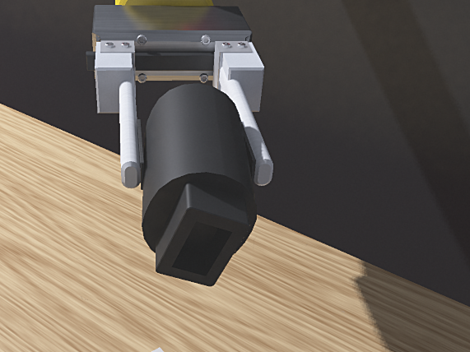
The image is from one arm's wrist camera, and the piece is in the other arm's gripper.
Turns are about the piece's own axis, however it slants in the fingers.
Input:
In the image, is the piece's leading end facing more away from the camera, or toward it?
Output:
toward

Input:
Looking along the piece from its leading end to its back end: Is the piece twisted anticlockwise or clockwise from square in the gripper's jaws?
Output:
clockwise

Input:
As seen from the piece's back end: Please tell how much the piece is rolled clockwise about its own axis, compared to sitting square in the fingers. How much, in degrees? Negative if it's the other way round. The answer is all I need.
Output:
-20

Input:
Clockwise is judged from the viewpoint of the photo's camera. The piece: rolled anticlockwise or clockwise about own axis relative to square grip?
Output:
clockwise

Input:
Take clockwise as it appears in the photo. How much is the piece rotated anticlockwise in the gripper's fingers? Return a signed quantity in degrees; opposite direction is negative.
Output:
-20
